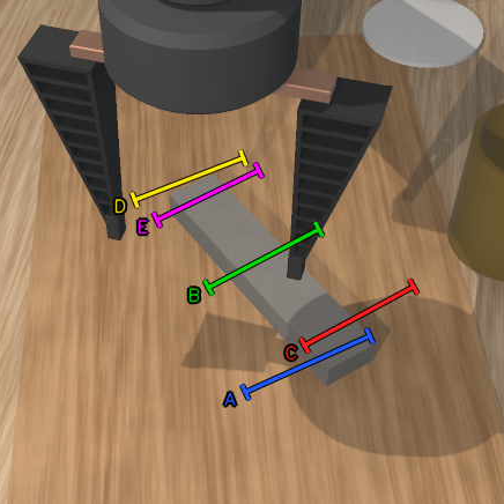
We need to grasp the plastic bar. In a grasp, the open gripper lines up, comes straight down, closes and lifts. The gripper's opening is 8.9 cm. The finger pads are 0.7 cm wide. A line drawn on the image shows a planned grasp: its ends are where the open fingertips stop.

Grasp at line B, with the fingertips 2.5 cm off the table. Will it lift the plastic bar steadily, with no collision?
No
